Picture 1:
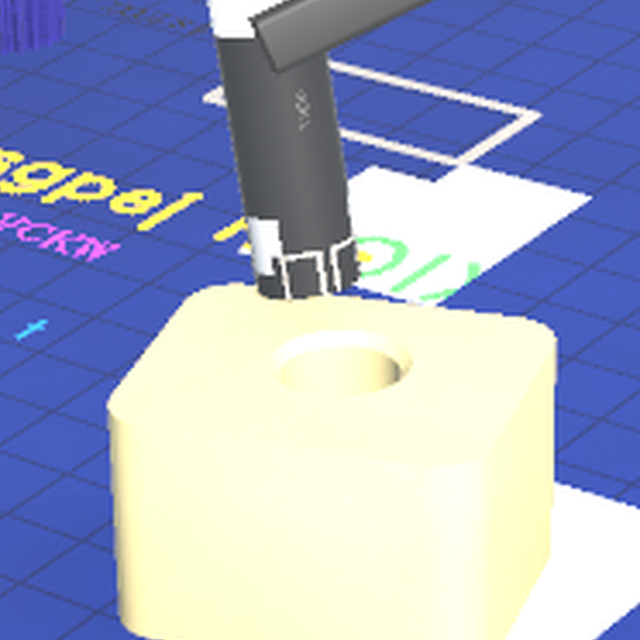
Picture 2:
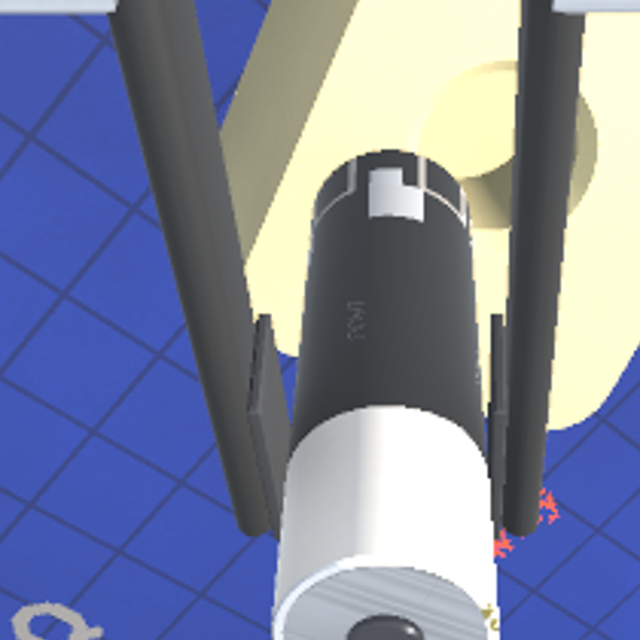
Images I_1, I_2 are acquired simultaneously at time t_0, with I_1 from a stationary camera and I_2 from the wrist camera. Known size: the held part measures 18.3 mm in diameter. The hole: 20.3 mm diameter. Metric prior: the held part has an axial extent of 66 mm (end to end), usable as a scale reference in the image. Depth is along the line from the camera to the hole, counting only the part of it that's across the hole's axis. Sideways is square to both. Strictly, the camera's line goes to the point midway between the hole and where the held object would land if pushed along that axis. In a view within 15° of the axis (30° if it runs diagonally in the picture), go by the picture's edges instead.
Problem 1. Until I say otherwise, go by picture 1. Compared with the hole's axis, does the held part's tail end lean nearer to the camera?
no
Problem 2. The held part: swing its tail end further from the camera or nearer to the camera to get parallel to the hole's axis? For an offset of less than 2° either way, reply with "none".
nearer
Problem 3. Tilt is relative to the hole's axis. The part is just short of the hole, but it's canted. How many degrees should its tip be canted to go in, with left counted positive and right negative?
+8°
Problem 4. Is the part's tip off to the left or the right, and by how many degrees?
The right, 8°
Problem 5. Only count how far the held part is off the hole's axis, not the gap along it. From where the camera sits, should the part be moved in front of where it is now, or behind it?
in front
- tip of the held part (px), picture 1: (309, 284)
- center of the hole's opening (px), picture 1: (340, 362)
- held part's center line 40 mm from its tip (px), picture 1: (273, 59)
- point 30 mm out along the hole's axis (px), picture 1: (337, 202)
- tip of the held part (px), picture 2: (391, 219)
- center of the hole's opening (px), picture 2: (502, 159)
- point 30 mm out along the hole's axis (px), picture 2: (575, 268)
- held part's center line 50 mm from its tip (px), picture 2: (387, 512)
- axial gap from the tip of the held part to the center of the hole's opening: 8 mm
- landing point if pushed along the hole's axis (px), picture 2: (379, 193)
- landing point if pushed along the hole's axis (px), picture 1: (310, 324)
